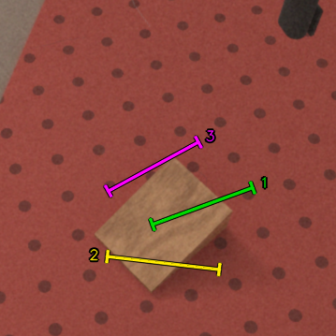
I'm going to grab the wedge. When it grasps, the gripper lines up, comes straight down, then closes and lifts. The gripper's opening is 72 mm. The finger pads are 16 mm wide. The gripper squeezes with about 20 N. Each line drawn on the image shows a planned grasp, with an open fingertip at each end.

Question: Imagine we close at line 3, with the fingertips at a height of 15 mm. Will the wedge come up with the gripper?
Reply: No
